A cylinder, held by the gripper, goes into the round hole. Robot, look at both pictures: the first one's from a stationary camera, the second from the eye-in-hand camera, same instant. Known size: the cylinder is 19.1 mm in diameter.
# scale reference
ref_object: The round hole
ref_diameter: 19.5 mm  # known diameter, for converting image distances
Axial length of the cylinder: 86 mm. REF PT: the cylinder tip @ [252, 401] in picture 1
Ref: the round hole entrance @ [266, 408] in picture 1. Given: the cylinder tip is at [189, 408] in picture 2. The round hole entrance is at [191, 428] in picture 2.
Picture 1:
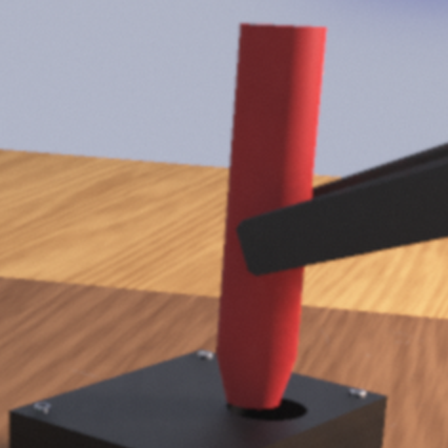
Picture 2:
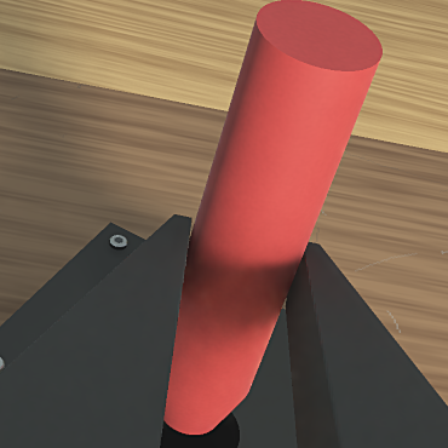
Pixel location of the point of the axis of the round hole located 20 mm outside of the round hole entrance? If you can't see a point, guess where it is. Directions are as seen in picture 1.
[272, 326]

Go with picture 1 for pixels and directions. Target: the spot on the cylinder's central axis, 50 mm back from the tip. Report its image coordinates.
[269, 189]

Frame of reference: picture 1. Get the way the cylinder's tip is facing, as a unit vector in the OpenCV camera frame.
[-0.04, 0.95, 0.31]

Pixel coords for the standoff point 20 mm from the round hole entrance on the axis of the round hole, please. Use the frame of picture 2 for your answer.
[209, 358]

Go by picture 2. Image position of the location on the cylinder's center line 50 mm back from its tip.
[255, 218]

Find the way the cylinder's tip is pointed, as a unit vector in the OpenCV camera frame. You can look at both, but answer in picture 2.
[-0.23, 0.75, 0.62]

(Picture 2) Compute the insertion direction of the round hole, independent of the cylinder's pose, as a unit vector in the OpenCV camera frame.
[-0.18, 0.77, 0.62]

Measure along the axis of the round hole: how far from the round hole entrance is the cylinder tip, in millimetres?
2 mm

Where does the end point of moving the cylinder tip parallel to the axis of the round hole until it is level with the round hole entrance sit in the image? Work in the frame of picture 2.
[188, 413]

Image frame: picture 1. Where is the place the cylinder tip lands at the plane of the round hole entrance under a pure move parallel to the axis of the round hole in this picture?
[251, 407]

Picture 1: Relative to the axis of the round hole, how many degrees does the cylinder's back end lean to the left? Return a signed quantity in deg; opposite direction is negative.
-1

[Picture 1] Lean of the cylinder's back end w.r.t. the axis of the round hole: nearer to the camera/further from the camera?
Further
